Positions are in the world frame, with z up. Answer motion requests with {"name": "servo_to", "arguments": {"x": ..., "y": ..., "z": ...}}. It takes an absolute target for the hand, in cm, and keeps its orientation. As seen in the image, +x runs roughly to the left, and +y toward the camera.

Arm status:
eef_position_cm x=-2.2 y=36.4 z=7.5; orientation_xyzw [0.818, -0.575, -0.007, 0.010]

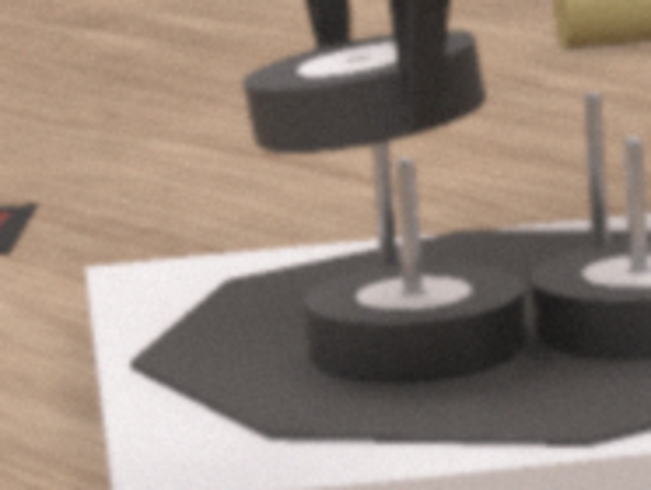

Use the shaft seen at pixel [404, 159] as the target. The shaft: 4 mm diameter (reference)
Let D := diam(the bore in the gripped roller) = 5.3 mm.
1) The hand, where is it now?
x=-2.2 y=36.4 z=7.5
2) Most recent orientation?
[0.818, -0.575, -0.007, 0.010]
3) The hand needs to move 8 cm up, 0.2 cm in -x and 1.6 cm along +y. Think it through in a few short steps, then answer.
Now at x=-2.2 y=36.4 z=7.5
Move by x=-0.2 y=1.6 z=8.0
x: -2.2 - 0.2 = -2.4
y: 36.4 + 1.6 = 38.0
z: 7.5 + 8.0 = 15.5
Answer: {"name": "servo_to", "arguments": {"x": -2.4, "y": 38.0, "z": 15.5}}
